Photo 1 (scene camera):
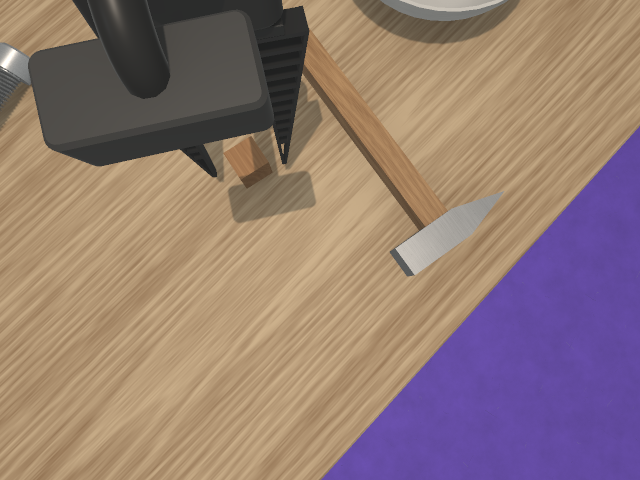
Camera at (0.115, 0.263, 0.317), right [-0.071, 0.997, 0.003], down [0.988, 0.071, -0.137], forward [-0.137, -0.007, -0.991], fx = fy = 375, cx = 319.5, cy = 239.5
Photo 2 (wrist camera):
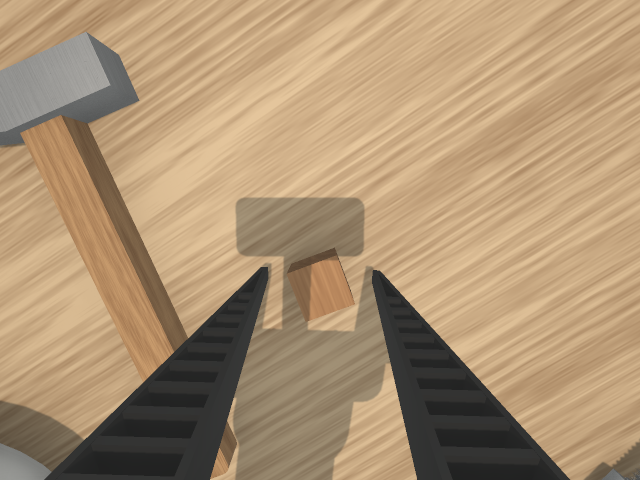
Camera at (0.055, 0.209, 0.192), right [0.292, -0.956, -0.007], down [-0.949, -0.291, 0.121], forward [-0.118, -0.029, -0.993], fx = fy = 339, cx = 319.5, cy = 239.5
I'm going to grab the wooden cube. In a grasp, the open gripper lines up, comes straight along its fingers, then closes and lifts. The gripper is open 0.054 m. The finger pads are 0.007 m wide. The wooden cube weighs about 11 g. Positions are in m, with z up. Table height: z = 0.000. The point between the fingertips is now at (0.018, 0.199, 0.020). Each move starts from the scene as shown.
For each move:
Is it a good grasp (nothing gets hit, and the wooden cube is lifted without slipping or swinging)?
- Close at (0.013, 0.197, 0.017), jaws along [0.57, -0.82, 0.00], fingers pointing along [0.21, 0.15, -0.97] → Yes
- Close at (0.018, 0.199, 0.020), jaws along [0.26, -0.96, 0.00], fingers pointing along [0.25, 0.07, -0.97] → Yes
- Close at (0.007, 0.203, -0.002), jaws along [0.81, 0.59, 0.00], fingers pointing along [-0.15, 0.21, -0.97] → No
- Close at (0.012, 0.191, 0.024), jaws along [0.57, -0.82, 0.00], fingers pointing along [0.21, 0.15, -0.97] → Yes
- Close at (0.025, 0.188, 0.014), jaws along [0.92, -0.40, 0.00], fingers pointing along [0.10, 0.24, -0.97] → No
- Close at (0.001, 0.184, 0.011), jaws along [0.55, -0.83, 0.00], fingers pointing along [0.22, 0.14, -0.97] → No
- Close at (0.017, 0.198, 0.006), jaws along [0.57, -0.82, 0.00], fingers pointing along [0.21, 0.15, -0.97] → Yes
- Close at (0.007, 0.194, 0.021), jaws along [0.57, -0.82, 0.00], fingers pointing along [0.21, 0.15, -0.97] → Yes
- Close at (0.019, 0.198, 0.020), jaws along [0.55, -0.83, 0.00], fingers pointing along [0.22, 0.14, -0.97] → Yes
